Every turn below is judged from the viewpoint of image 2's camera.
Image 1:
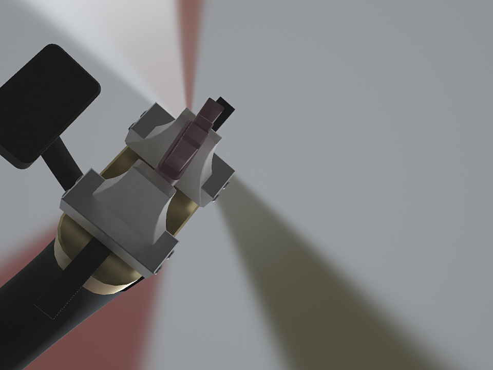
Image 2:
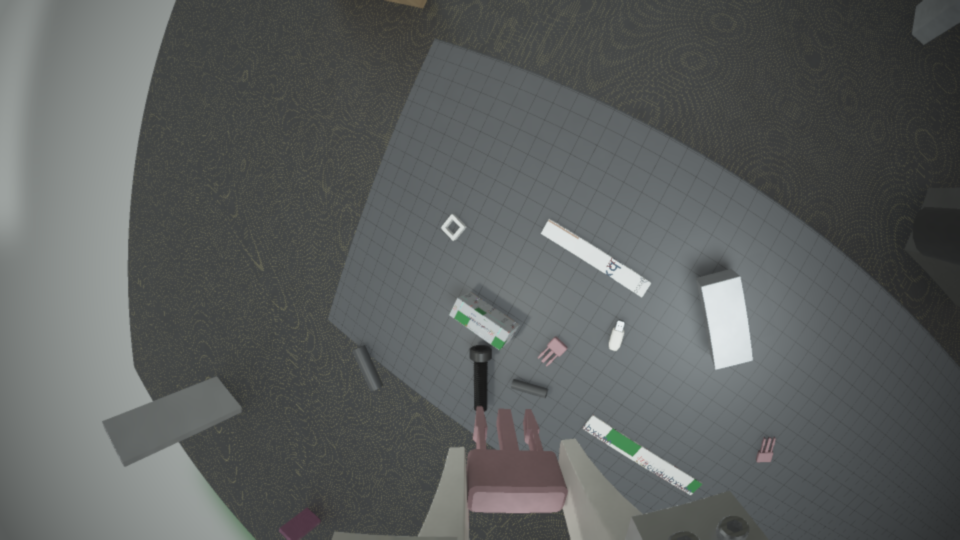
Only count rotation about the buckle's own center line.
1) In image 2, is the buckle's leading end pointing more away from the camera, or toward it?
away

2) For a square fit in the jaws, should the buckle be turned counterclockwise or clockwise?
counterclockwise

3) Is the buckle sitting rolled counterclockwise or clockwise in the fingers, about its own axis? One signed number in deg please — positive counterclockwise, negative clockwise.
-7.4
